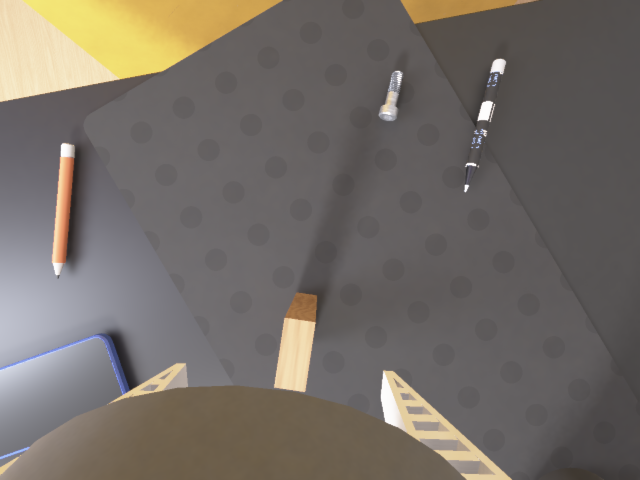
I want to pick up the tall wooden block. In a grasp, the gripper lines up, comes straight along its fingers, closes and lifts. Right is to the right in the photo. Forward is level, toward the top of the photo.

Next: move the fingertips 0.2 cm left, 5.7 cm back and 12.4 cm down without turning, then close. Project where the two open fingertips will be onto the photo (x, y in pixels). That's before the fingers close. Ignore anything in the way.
[258, 382] and [346, 385]

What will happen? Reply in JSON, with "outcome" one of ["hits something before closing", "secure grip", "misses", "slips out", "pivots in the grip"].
{"outcome": "misses"}

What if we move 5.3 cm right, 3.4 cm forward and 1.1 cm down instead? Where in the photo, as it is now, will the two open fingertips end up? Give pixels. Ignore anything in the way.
[347, 267] and [524, 273]

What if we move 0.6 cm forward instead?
[187, 357] and [382, 364]
